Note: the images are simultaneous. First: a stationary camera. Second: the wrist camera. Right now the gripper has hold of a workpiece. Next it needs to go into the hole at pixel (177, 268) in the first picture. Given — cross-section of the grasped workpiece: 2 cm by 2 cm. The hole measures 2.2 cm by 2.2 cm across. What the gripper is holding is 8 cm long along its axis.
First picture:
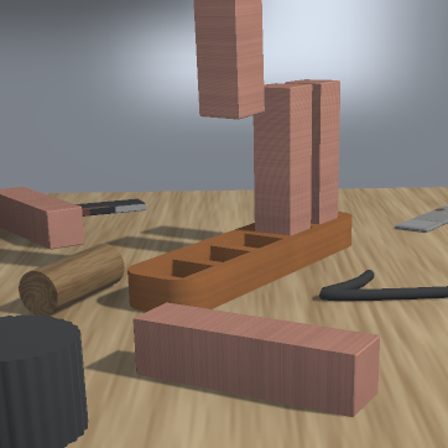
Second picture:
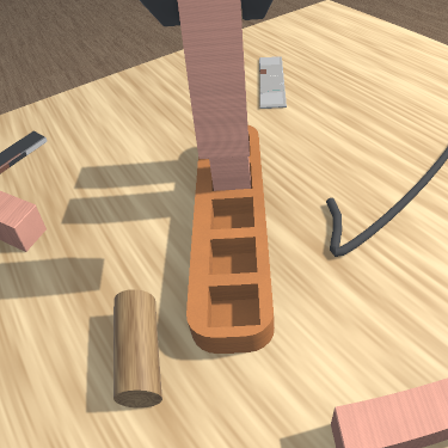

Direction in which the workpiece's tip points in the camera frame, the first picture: [0.03, 0.91, 0.42]
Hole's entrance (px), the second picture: (233, 305)
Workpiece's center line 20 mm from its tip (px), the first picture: (230, 65)
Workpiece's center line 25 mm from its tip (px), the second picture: (219, 92)
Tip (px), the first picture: (232, 114)
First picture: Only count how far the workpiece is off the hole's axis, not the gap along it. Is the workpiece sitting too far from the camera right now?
Yes
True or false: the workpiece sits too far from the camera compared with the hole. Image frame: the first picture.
True
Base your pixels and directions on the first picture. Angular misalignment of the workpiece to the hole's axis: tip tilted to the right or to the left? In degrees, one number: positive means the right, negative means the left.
1
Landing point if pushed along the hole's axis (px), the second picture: (236, 235)
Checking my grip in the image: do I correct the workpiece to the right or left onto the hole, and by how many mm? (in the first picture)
Left, 25.2 mm
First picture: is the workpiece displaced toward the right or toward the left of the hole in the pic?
toward the right
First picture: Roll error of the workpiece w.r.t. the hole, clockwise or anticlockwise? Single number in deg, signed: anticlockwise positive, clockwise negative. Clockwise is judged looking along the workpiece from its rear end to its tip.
0
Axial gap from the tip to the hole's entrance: 58.4 mm
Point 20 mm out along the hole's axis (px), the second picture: (228, 278)
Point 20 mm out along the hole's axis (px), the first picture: (175, 220)
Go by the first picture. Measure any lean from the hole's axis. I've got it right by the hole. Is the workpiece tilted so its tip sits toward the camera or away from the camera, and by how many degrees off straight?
Tip away from the camera, 3°
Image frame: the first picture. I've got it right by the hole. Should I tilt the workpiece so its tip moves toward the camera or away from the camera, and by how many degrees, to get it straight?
Tip toward the camera, 3°
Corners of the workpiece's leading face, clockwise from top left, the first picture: (201, 116), (226, 109), (263, 112), (238, 119)
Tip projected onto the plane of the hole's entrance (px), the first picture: (235, 248)
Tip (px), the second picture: (224, 142)
